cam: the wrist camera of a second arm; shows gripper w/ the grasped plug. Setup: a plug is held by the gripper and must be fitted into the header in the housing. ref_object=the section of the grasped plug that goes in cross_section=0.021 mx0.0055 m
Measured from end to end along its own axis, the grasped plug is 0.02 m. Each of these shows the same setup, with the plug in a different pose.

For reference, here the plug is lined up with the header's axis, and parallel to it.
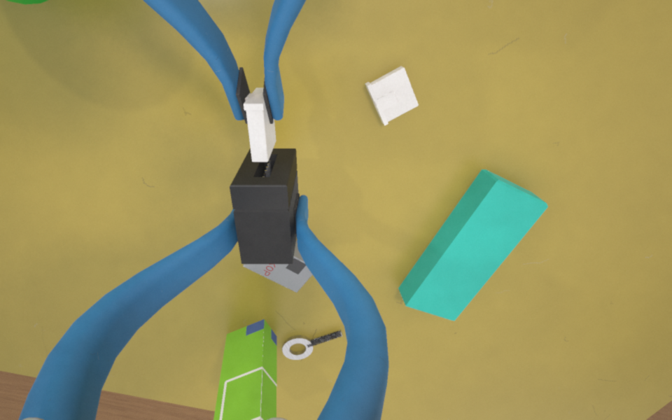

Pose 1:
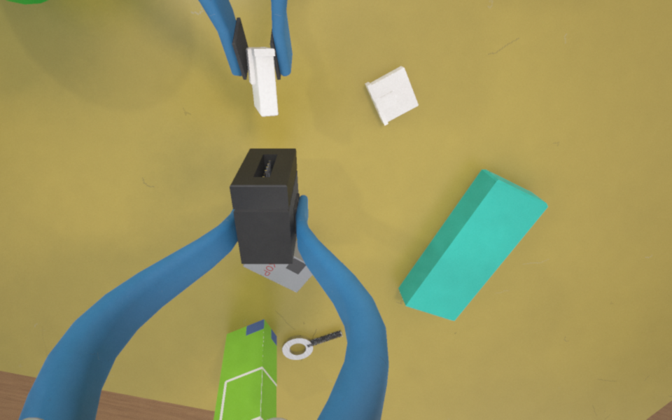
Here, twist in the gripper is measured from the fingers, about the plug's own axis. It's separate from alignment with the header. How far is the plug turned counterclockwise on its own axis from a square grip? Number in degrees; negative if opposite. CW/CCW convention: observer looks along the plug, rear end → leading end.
18
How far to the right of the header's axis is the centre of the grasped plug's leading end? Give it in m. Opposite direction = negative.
0.0016
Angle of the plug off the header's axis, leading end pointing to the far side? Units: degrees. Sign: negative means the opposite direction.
-5
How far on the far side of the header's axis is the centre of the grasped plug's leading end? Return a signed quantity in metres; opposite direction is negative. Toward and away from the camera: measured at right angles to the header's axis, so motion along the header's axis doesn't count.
0.0007
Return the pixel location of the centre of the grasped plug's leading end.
(265, 110)
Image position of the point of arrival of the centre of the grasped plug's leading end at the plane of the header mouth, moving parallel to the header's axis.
(270, 163)
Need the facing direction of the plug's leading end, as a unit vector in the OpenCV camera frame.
[0.02, 0.90, 0.43]

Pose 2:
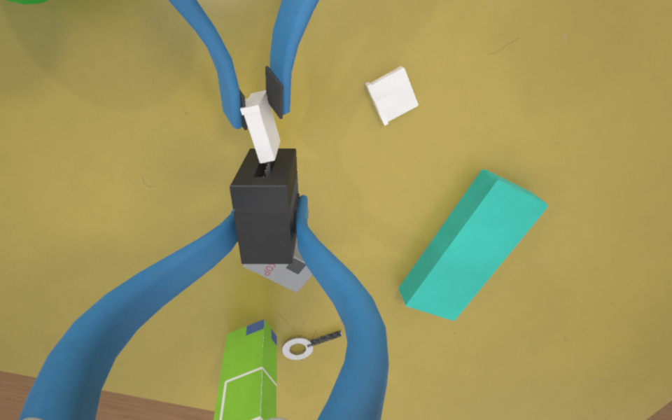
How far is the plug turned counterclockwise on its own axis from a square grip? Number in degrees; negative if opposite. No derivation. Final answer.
-30
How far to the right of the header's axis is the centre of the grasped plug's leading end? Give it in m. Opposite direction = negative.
0.0022
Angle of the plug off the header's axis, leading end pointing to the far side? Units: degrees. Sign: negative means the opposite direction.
-2
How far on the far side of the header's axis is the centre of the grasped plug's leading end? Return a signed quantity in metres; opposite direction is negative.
0.0033
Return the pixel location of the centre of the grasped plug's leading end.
(270, 151)
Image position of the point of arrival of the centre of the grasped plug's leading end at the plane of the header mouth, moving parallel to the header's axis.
(271, 161)
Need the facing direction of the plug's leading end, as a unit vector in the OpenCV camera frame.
[0.20, 0.85, 0.49]
